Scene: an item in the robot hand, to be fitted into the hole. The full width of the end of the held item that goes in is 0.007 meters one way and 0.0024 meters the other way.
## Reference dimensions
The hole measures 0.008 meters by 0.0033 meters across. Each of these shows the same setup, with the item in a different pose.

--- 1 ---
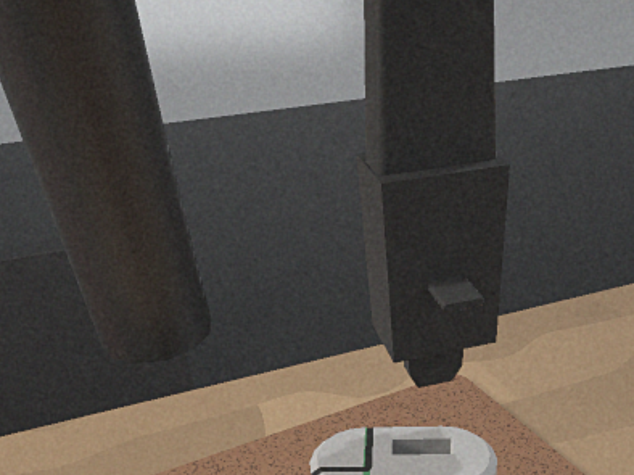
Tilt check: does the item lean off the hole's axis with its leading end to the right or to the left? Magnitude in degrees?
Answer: 1° right
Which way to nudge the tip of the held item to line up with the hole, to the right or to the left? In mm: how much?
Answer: 1.4 mm left
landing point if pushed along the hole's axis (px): (432, 441)

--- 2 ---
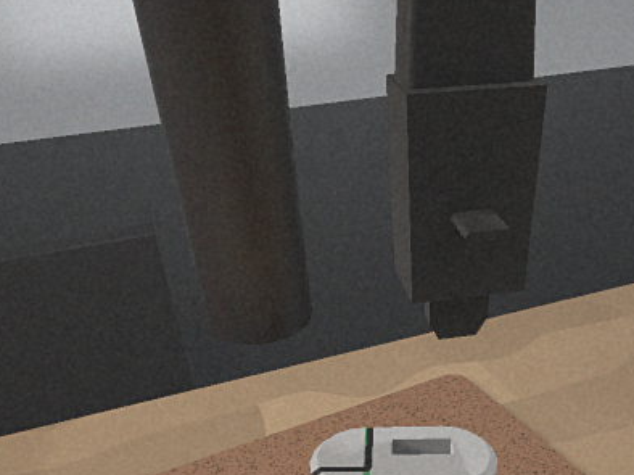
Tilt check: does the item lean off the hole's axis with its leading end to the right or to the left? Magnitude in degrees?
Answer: 0°
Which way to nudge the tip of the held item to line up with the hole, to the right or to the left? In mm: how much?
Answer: 3.9 mm left
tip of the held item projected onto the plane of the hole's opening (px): (451, 445)

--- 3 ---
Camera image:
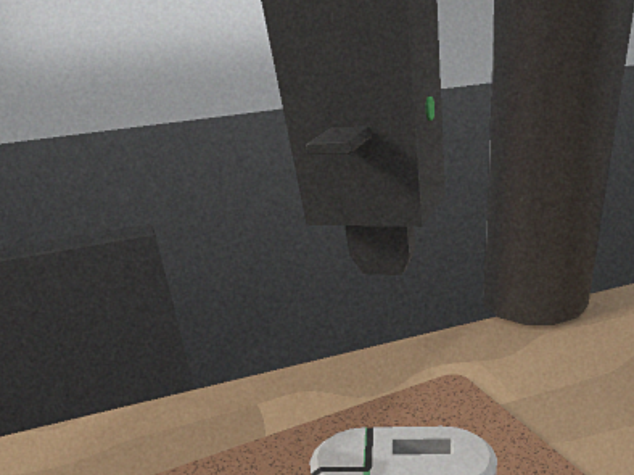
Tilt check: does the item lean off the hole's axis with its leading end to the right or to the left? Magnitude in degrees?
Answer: 5° right
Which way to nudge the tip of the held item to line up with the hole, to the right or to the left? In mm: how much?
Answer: 4.3 mm right
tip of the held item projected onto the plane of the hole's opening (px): (390, 446)

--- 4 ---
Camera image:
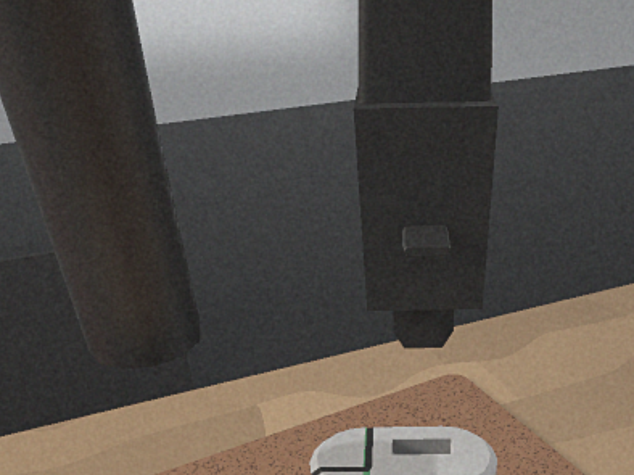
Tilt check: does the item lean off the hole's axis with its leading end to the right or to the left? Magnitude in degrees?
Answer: 0°
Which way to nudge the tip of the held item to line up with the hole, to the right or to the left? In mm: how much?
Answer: 0.0 mm
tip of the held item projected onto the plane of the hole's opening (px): (422, 446)

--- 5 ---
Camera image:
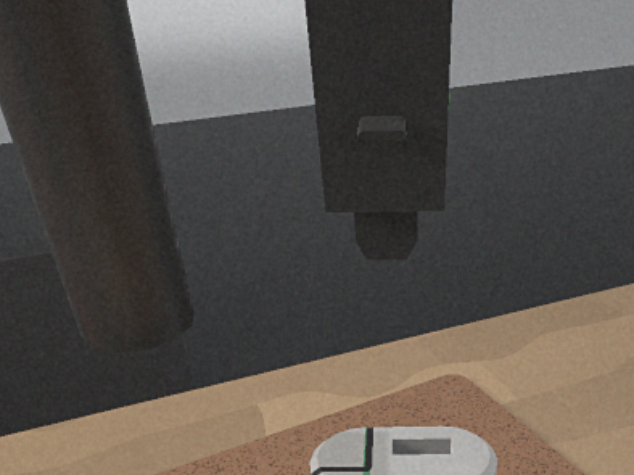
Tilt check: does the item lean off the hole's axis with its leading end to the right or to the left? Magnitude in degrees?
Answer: 0°
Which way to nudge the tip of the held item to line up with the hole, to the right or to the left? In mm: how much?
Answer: 4.1 mm right
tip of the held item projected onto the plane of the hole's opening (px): (392, 427)

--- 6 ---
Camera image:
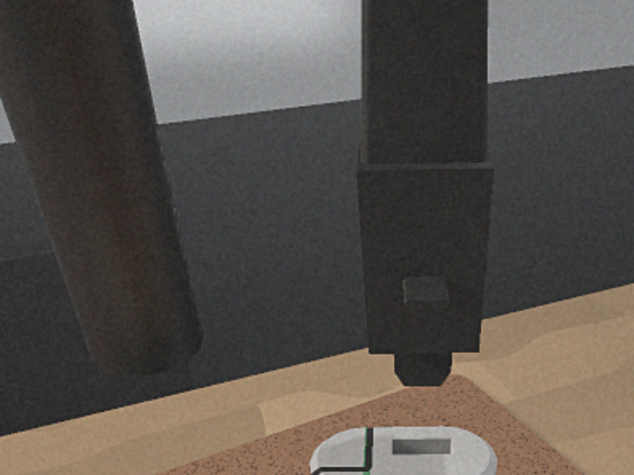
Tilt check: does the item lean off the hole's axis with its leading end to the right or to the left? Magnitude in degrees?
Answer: 0°
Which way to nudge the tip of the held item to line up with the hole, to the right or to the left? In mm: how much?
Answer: 0.0 mm
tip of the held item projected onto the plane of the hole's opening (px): (422, 445)

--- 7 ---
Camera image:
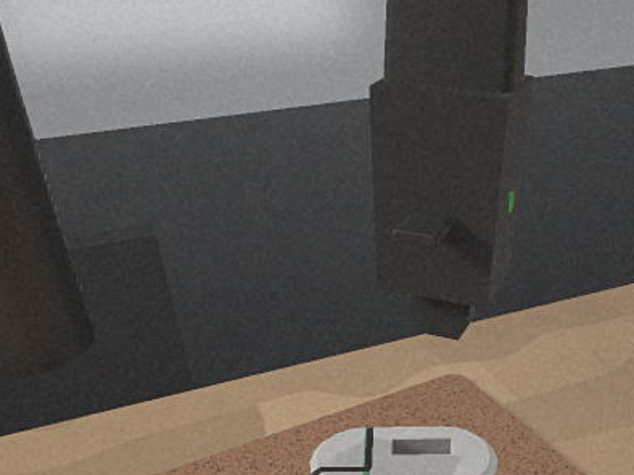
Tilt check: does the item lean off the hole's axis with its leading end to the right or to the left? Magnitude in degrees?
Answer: 1° left
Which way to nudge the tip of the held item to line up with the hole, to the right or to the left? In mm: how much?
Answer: 2.3 mm left
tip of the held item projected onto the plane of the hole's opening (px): (439, 445)

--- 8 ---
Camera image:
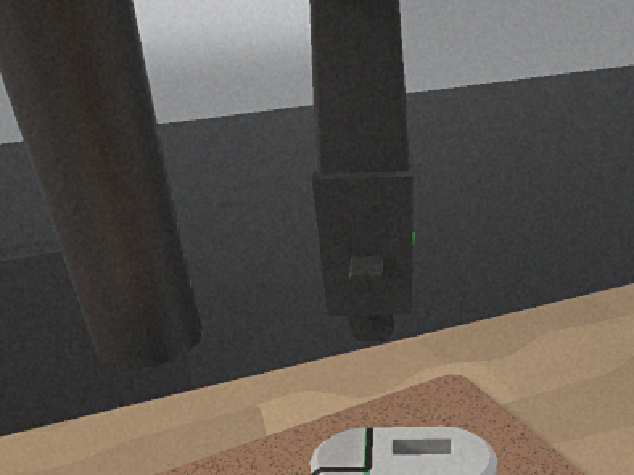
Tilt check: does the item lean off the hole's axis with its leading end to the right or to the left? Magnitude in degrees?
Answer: 0°
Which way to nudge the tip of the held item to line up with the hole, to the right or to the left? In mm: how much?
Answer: 6.9 mm right
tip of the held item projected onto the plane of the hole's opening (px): (373, 352)
